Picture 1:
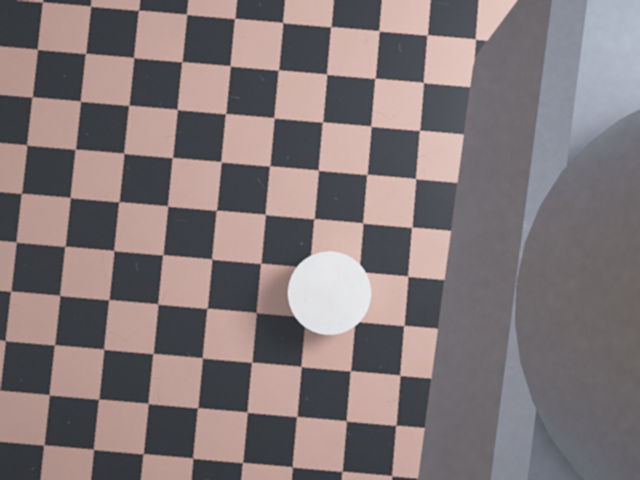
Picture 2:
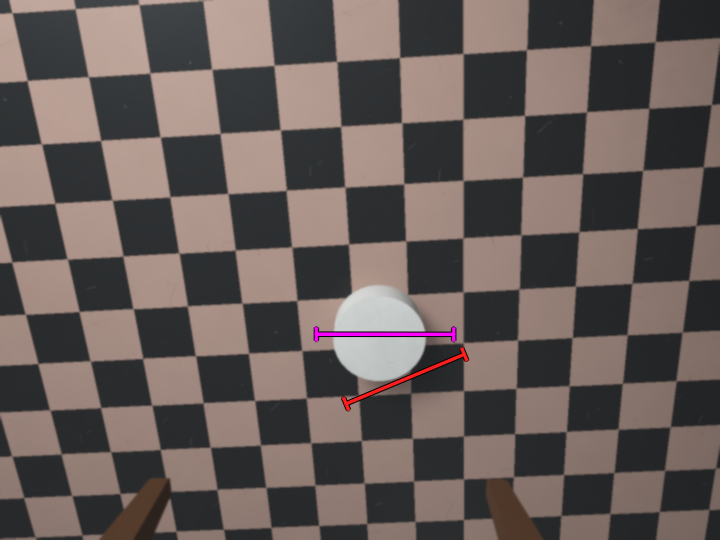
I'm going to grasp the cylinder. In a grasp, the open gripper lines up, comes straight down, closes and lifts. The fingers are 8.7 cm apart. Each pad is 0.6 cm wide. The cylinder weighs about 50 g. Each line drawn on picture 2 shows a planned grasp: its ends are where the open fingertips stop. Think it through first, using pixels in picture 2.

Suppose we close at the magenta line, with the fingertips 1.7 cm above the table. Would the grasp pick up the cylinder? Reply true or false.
Open fingertips: (316, 334) and (453, 334)
Way in: clear.
The fingers overlap it by 0.4 cm from their tips.
Width at the pads: 5.7 cm
Once gripped, the pads press on it head-on.
Weight: about 50 g
Center of mass: (378, 332), 0.2 cm horizontally from the middle of where it's gripped
The pads can hold that.
Answer: true
